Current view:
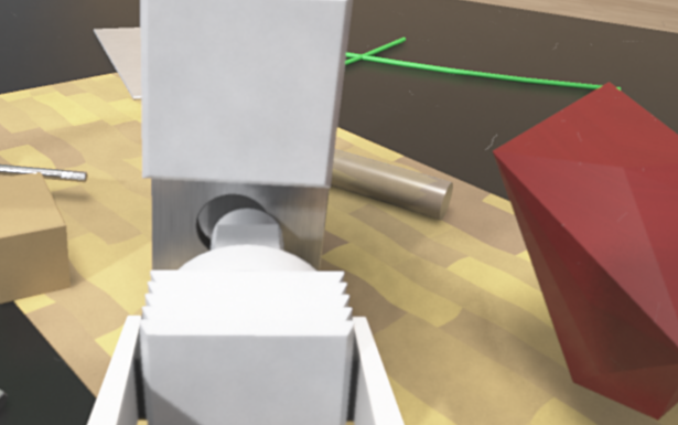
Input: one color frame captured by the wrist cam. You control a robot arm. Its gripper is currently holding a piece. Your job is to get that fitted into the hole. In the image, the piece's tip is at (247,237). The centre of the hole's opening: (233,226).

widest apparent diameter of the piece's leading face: 67 px
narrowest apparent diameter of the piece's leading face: 57 px
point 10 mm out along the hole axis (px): (232,246)
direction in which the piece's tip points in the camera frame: [0.00, -0.41, 0.91]
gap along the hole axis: 1.5 mm
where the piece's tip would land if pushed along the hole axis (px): (247,235)

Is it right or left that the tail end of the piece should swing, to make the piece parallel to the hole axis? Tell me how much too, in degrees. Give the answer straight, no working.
0 deg

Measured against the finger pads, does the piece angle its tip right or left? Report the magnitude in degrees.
0 deg

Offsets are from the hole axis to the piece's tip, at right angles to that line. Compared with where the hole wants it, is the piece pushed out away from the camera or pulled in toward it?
Pushed out
